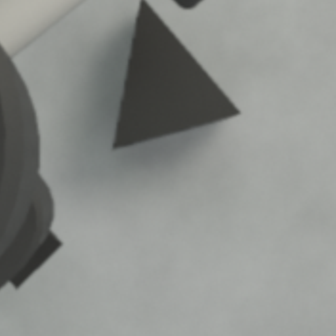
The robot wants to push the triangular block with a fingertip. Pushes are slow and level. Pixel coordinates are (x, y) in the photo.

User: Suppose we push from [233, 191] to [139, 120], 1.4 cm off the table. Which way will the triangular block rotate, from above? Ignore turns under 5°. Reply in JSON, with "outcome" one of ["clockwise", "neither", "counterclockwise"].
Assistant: {"outcome": "clockwise"}
